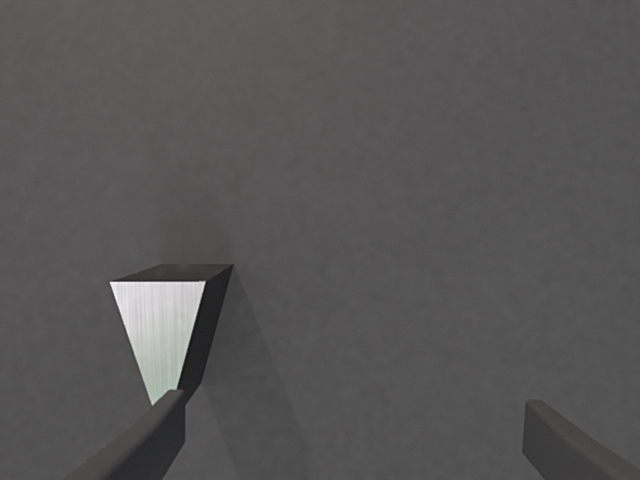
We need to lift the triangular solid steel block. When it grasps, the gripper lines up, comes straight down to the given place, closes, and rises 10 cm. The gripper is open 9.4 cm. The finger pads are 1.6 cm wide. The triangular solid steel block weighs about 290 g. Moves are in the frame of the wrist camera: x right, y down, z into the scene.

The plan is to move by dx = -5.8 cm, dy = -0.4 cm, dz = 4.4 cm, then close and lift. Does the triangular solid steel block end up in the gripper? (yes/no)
yes

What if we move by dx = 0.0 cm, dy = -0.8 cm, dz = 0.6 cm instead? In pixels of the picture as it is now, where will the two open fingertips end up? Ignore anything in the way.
[192, 380] and [513, 389]
